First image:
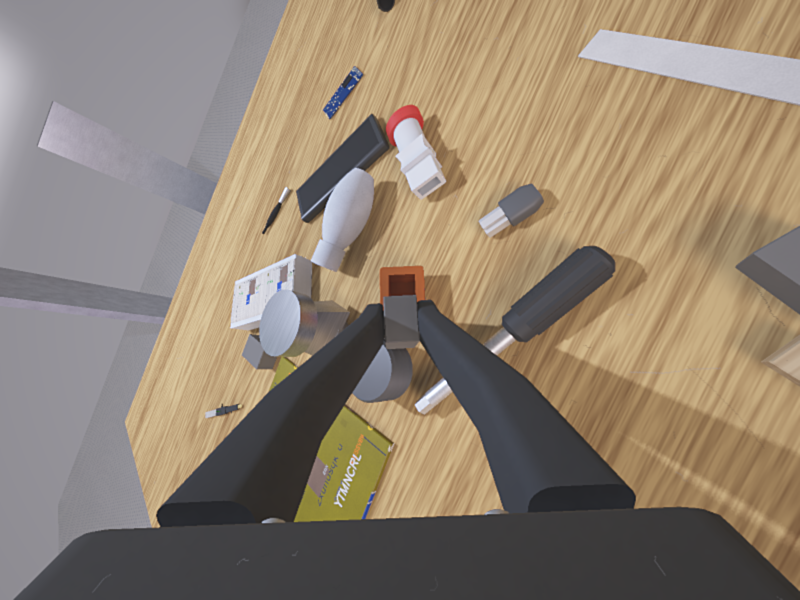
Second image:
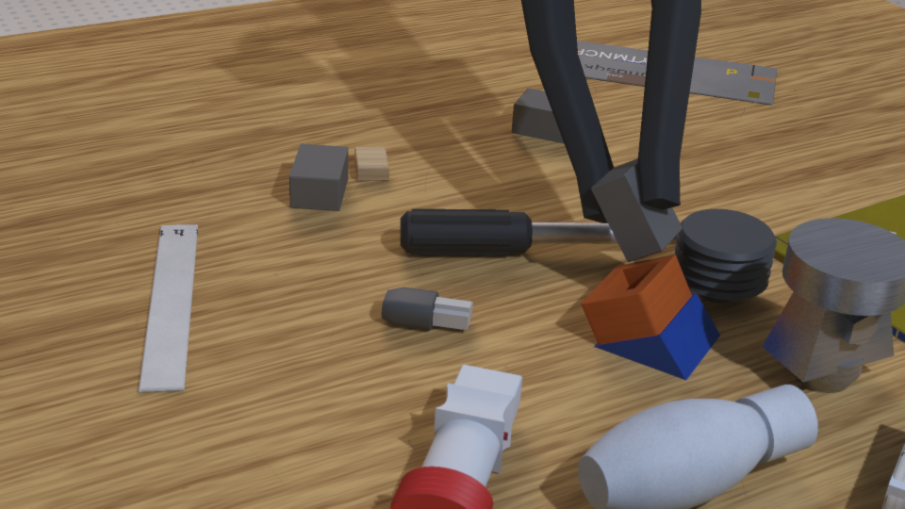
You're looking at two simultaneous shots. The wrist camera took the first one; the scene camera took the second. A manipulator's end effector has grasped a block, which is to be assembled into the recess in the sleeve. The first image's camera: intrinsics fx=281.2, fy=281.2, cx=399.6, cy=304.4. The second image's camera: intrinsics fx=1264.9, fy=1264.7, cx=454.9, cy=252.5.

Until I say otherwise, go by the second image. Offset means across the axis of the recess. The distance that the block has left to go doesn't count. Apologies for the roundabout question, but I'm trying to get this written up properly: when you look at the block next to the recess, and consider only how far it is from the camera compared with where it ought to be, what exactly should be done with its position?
Move it closer to the camera
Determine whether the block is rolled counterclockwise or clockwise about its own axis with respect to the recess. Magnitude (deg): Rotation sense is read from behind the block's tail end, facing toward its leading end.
2° counterclockwise
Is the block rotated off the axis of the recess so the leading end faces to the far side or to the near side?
near side
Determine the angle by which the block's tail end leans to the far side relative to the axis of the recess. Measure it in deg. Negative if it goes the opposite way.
3
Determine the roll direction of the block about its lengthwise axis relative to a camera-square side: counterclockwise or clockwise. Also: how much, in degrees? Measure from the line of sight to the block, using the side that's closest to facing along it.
30° clockwise
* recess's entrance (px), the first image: (402, 291)
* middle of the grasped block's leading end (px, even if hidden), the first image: (399, 329)
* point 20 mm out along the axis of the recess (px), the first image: (400, 281)
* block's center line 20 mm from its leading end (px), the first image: (400, 323)
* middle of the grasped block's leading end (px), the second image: (655, 245)
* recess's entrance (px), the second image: (628, 278)
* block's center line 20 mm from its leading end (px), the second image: (635, 204)
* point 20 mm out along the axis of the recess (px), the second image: (610, 235)
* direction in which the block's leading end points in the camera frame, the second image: [0.46, 0.87, 0.16]
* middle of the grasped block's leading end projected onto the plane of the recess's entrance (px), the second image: (657, 251)
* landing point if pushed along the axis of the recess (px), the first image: (399, 330)
